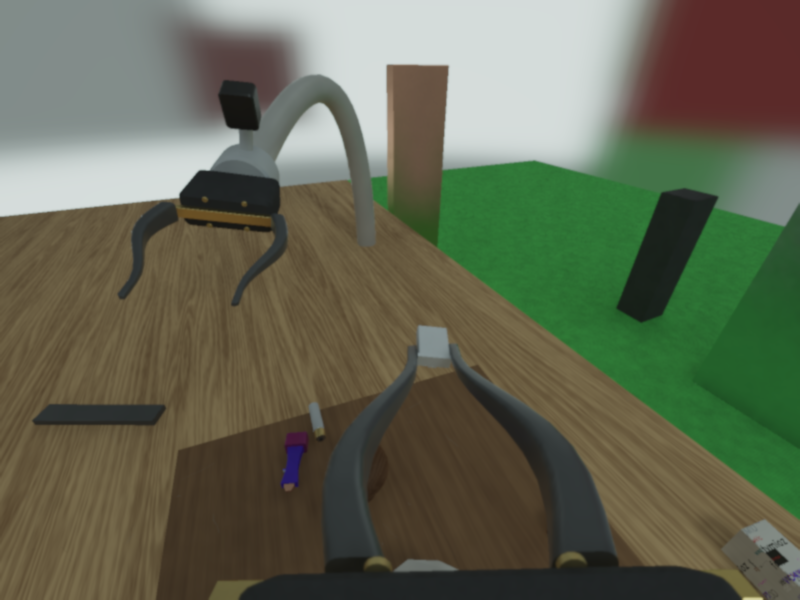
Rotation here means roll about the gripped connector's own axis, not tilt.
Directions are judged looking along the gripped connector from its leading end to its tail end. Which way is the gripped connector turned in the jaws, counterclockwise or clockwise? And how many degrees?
12° counterclockwise
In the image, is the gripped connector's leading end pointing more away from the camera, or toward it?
Away
